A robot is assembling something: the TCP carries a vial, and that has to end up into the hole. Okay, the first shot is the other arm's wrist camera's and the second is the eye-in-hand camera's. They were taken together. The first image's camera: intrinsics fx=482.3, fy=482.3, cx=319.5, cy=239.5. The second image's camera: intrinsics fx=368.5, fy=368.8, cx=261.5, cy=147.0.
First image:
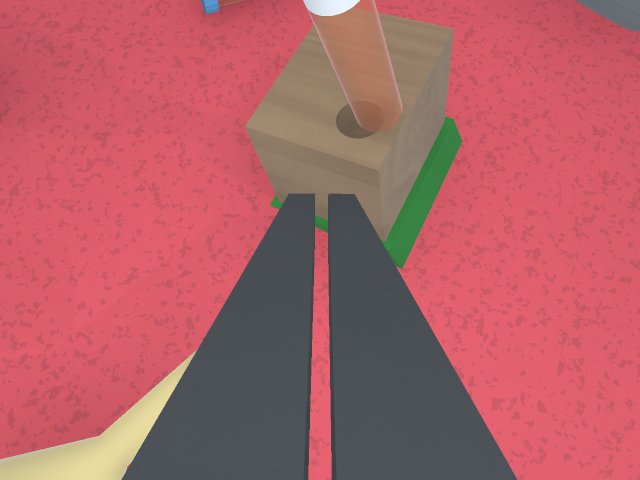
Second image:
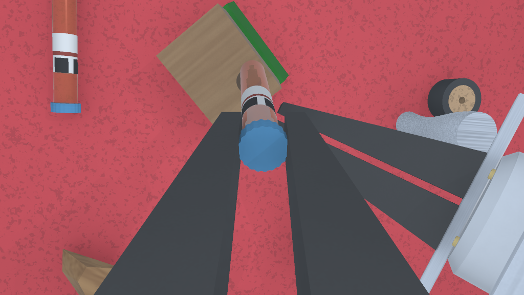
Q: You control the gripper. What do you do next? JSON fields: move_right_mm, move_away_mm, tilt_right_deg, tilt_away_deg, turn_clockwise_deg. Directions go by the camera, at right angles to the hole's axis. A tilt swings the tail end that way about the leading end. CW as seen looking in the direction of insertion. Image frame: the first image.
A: {"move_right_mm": -6.1, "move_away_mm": -0.2, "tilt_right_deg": 9, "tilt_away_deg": 8, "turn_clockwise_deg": 0}
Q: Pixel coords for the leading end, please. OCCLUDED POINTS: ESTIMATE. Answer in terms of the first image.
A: [379, 112]
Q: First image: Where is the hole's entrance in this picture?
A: [359, 119]
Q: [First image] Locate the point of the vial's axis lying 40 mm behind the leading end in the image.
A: [345, 17]
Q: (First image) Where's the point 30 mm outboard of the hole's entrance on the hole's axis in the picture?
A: [349, 39]
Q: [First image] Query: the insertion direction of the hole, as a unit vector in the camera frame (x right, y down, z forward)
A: [0.16, 0.44, 0.88]
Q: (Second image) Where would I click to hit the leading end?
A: [252, 71]
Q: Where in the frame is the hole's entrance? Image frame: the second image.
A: [248, 81]
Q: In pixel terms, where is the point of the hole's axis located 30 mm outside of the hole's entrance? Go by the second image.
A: [246, 87]
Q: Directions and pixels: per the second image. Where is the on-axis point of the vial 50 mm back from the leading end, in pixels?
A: [256, 101]
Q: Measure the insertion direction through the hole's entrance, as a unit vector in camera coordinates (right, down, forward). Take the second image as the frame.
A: [0.00, -0.28, 0.96]
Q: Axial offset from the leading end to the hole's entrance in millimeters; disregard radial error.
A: 1.4 mm
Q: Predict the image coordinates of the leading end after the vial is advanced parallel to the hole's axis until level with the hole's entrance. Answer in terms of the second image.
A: [252, 71]
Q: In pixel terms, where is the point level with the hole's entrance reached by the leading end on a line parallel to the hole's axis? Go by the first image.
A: [379, 115]
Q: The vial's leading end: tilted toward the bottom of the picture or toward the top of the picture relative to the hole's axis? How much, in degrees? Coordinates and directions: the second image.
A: Up, 11°
